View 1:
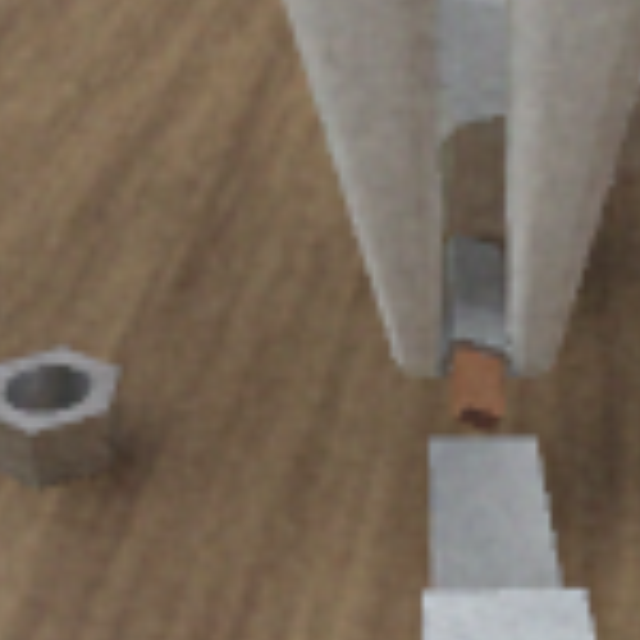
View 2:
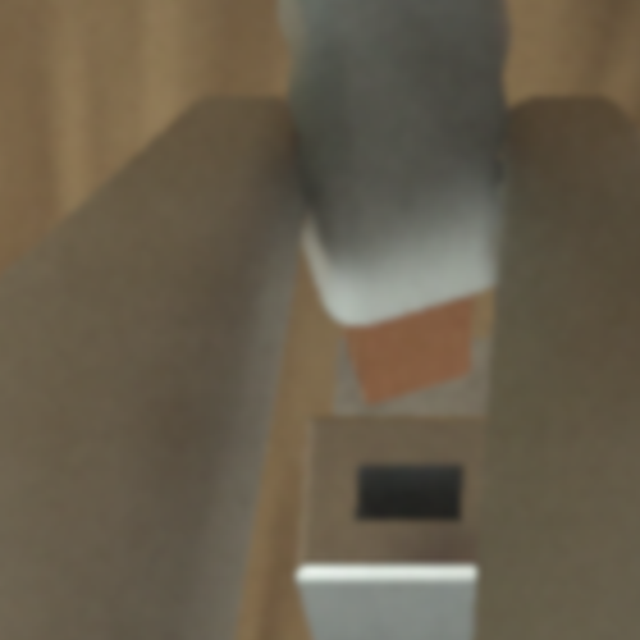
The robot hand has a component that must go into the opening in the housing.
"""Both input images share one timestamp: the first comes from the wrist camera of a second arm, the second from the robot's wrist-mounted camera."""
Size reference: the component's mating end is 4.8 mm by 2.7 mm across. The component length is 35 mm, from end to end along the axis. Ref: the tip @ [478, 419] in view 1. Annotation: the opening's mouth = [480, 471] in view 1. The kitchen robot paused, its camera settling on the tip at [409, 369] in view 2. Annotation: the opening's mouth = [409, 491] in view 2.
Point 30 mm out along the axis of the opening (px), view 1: [461, 314]
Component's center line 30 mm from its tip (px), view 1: [471, 277]
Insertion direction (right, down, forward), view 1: [-0.01, 0.51, -0.86]
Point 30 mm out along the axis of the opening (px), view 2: [358, 163]
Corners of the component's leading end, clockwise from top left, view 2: [358, 360], [444, 334], [460, 377], [374, 404]
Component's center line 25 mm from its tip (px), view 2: [396, 48]
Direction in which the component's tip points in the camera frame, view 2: [-0.05, 0.53, 0.85]
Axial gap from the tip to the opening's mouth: 10.7 mm
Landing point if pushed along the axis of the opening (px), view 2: [423, 468]
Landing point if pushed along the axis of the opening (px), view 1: [486, 480]

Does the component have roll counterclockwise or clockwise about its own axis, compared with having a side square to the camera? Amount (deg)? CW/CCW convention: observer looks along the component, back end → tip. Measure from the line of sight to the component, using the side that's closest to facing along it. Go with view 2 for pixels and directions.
Counterclockwise, 16 deg

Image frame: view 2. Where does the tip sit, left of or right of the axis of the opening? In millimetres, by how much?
Right, 0.8 mm

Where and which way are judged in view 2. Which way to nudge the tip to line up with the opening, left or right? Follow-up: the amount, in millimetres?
Left, 0.8 mm

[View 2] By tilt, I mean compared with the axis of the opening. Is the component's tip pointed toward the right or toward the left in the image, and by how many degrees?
Toward the left, 2°

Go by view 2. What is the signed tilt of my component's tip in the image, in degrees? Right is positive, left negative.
-2°

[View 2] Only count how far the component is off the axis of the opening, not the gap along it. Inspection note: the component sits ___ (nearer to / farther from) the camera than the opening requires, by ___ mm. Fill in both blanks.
Farther from, 1.1 mm

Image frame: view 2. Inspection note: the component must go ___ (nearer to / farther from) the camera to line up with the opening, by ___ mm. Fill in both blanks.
Nearer to, 1.1 mm

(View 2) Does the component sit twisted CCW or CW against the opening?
It sits twisted 20° CCW.

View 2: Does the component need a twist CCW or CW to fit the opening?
It needs a 20° twist CW.

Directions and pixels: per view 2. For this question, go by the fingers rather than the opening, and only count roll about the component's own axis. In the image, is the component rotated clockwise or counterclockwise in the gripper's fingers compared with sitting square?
counterclockwise

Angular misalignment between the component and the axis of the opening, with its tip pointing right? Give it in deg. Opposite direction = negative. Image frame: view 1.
-2
